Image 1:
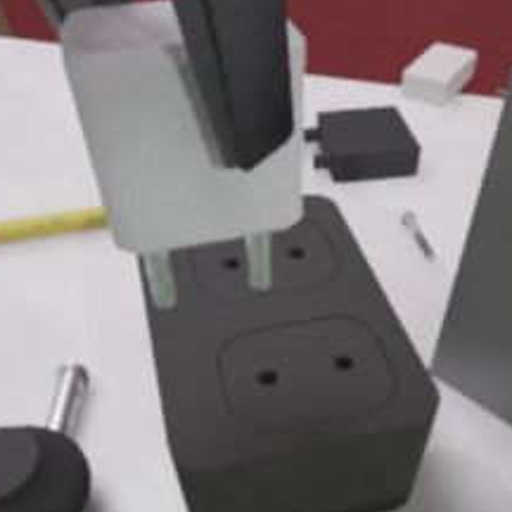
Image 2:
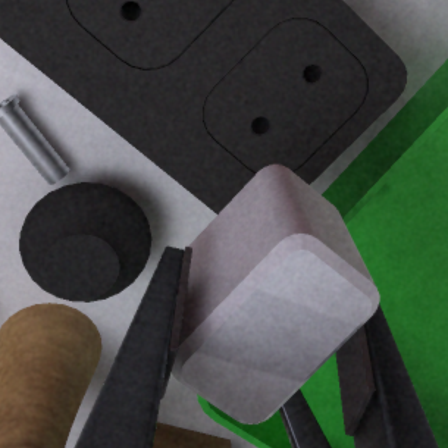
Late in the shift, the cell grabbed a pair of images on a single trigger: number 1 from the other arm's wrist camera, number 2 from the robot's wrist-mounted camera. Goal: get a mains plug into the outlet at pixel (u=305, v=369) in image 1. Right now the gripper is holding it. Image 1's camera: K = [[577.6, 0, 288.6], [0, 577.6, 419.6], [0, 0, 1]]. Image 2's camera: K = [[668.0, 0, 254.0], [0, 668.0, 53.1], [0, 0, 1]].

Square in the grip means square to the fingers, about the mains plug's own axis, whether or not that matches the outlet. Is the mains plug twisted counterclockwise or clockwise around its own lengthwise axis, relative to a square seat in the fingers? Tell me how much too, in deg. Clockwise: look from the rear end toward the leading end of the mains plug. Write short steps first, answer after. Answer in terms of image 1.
Across its leading end, its midline runs from [155, 304] to [270, 282]
Square in the fingers, that would run from [166, 320] to [257, 267]
So it's rolled about 28° clockwise
Final answer: 28° clockwise

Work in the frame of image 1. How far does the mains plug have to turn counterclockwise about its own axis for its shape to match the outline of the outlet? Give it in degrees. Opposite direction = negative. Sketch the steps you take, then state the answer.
Across its leading end, its midline runs from [155, 304] to [270, 282]
Matched to the outlet, that would run from [155, 302] to [271, 283]
So it's rolled about 2° counterclockwise
Final answer: -2

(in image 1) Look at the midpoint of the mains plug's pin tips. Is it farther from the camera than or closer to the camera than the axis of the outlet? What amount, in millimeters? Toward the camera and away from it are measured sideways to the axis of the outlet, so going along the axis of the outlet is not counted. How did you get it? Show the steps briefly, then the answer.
Image 1: leading end at [214, 292], outlet at [305, 369]
Image 2: leading end at [246, 201], outlet at [286, 100]
Let g be the gap along the axis, d the offset away from image 1's camera, and s the offset to the right in image 1
s ≈ -18.9 mm
In image 1 it looks 14.6 mm out along the axis: 0.67 g + 0.74 d + 0.07 s = 14.6
In image 2 it looks 15.6 mm out along the axis: 0.37 g - 0.92 d - 0.12 s = 15.6
Solving: g = 27.5 mm, d = -3.4 mm
Final answer: 3.4 mm closer

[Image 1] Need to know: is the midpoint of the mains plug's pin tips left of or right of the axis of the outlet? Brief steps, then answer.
Leading end at [214, 292], outlet at [305, 369]
Gap along the axis ≈ 27.4 mm
Pushed straight in, it lands at [226, 383]
Its miss has a component of 79.6 px left
Scale that way ≈ 4.21 px/mm
Offset = 79.6 / 4.21 = 18.9 mm
Final answer: left

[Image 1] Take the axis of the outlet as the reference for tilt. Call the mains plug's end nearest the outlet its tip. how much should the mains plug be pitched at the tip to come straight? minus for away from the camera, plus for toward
-2°

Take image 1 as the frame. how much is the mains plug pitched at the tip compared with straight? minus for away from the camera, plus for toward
+2°
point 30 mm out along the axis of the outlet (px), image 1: [308, 267]
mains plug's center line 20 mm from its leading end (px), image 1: [201, 199]
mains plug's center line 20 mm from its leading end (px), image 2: [256, 249]
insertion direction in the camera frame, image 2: [-0.13, -0.27, 0.96]
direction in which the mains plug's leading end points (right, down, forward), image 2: [-0.11, -0.24, 0.96]
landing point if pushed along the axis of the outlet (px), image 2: [233, 151]

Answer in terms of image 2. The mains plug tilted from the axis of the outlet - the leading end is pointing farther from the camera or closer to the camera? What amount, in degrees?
2° farther

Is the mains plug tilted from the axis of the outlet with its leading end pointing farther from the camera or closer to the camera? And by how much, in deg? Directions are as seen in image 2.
2° farther

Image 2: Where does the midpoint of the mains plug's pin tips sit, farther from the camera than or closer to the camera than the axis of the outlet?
farther

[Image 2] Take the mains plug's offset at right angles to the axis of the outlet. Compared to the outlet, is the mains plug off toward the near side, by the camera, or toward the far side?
Toward the far side, 8.1 mm.

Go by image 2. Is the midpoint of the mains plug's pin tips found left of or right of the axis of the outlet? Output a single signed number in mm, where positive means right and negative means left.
-17.4

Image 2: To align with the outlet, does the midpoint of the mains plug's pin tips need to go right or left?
right
